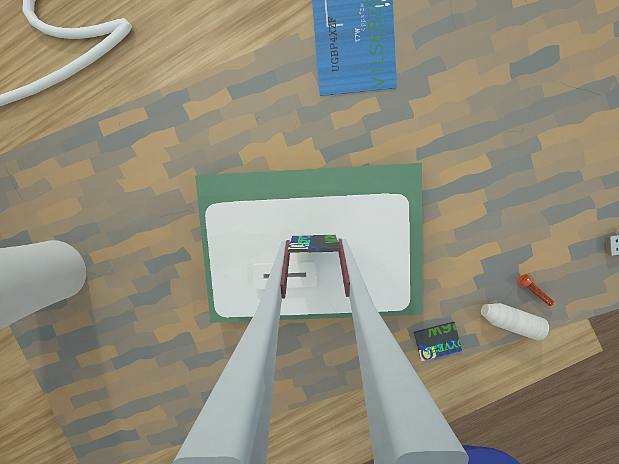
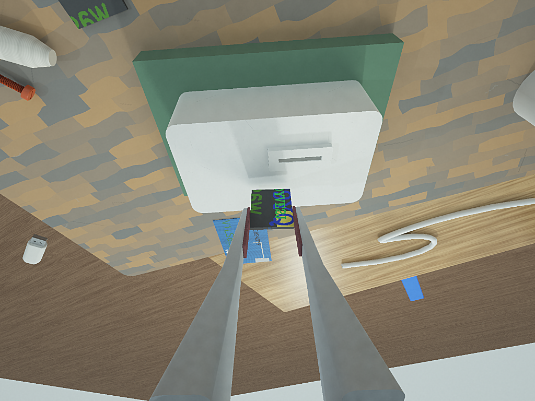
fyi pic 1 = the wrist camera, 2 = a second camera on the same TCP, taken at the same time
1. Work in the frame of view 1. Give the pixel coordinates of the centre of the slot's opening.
[284, 275]
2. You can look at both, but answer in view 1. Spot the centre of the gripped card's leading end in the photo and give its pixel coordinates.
[313, 236]
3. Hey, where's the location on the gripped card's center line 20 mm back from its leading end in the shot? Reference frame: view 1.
[314, 244]
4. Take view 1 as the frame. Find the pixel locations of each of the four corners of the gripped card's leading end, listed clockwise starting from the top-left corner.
[292, 235], [335, 234], [335, 238], [292, 239]
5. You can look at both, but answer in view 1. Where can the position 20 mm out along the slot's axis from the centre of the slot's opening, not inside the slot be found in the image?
[279, 286]
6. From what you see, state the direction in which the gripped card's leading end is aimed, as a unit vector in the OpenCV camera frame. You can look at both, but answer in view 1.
[0.00, -0.19, 0.98]
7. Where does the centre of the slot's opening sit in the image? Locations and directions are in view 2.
[300, 159]
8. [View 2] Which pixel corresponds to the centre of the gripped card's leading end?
[270, 190]
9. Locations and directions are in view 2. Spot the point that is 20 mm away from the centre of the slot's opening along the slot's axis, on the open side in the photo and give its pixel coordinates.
[305, 182]
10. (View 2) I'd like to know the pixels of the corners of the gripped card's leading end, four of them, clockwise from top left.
[251, 189], [290, 188], [289, 191], [251, 192]
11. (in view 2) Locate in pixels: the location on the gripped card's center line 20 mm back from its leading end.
[271, 212]
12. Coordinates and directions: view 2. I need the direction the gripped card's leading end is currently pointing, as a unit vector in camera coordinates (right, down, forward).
[-0.02, -0.69, 0.73]
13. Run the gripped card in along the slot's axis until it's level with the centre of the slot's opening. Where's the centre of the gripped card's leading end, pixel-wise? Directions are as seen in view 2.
[270, 189]
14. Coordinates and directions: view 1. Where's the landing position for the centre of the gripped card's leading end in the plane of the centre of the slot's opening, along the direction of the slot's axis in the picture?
[313, 236]
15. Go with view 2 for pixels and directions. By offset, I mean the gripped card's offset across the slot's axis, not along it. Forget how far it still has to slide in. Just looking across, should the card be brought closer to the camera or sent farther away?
closer
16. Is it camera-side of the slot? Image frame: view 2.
No.
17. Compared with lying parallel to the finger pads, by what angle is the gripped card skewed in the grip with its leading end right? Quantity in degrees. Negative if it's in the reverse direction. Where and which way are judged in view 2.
0
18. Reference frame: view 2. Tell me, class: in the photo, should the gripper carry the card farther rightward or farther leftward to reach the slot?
It should carry it farther rightward.
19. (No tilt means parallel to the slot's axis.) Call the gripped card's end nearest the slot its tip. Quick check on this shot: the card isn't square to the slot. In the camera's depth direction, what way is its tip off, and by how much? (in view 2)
Away from the camera, 3°
